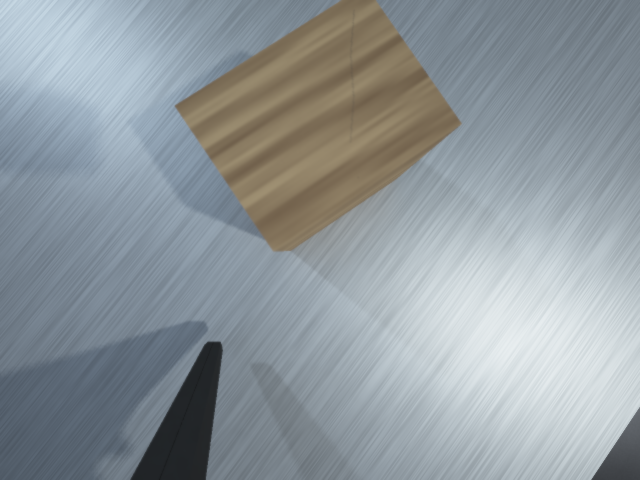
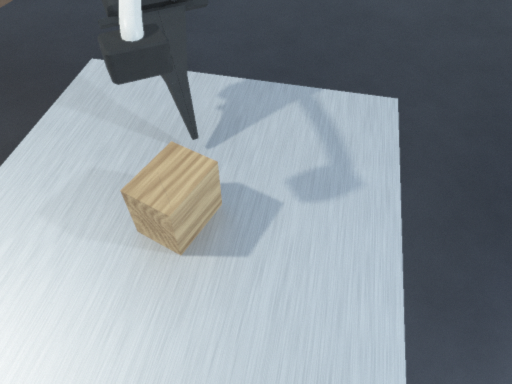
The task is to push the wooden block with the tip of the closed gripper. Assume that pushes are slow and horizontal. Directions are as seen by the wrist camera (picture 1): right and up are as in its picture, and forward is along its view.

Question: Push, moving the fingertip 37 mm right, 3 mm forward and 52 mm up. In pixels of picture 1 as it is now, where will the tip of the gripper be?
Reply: [303, 219]

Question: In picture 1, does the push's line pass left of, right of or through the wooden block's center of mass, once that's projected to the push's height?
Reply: Right of it

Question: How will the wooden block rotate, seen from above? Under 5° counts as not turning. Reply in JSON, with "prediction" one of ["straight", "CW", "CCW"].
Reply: {"prediction": "CCW"}
